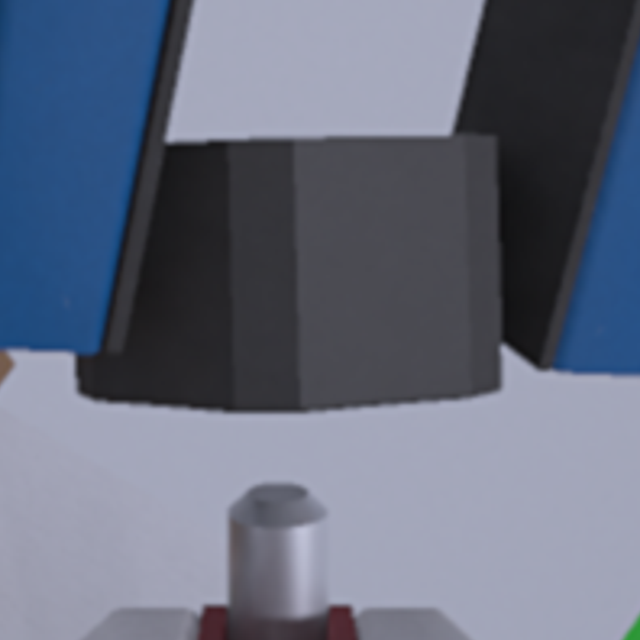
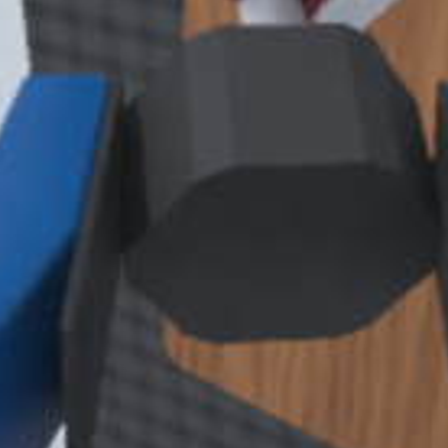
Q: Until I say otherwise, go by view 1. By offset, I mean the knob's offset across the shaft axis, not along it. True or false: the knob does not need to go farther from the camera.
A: True
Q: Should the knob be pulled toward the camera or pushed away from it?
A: pulled
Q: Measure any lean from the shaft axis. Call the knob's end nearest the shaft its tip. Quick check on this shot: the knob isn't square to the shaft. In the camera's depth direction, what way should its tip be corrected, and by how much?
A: Away from the camera, 7.3°
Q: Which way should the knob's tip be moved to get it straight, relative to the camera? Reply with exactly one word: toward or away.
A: away
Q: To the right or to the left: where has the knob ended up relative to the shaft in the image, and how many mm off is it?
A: To the right, 1.3 mm
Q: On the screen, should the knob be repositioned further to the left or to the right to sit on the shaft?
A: It should be repositioned further to the left.
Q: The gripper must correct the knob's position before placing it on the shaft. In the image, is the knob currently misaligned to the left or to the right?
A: To the right
